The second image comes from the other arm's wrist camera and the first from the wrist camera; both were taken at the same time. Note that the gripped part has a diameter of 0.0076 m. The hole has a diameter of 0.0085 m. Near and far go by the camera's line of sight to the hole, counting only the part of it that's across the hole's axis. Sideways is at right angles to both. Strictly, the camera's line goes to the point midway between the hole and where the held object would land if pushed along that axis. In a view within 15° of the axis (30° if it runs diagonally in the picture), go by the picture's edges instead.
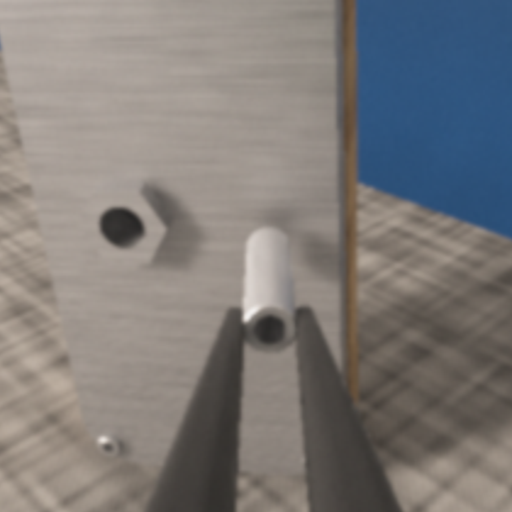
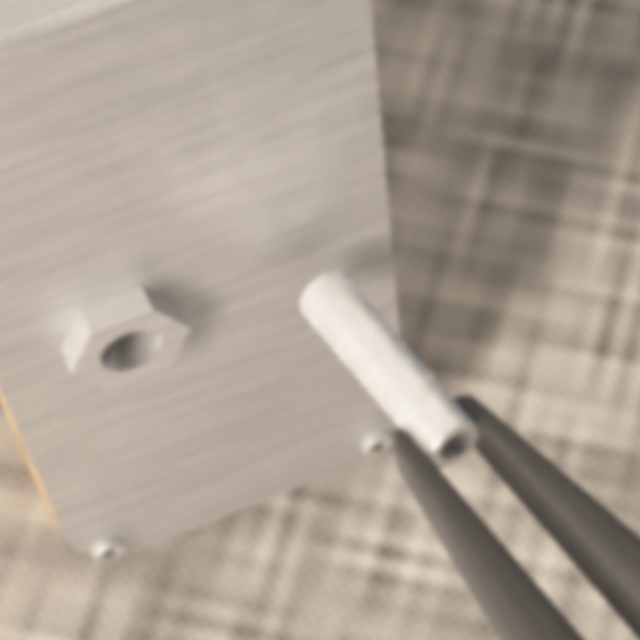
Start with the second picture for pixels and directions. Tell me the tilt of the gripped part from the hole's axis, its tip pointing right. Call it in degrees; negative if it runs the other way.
-11
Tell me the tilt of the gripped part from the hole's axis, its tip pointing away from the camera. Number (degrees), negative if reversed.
7
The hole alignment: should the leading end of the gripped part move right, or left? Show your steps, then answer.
Tip at (324, 294), hole at (131, 350)
Gap along the axis ≈ 1.0 mm
Pushed straight in, it lands at (321, 288)
Its miss has a component of 198.7 px right
Scale that way ≈ 7.53 px/mm
Offset = 198.7 / 7.53 = 26.4 mm
Answer: left
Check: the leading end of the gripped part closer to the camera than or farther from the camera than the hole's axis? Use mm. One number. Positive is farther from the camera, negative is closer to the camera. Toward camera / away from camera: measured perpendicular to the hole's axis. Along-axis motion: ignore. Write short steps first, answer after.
The second picture: tip at (324, 294), hole at (131, 350)
The first picture: tip at (268, 247), hole at (122, 227)
Let g be the gap along the axis, d the offset away from the second picture's camera, and s the offset to the right in the second picture
s ≈ 26.4 mm
In the second picture it looks 3.0 mm out along the axis: 0.85 g + 0.53 d - 0.03 s = 3.0
In the first picture it looks 22.7 mm across the axis (right is positive): 0.7 d + 0.71 s = 22.7
Solving: g = 0.9 mm, d = 5.7 mm
Answer: 5.7
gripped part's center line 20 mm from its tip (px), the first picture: (269, 295)
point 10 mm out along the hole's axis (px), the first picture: (102, 255)
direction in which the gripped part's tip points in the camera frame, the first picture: [-0.03, -0.36, 0.93]
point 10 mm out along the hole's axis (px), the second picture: (158, 411)
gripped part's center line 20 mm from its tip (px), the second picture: (406, 389)
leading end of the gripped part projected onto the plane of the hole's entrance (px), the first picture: (269, 245)
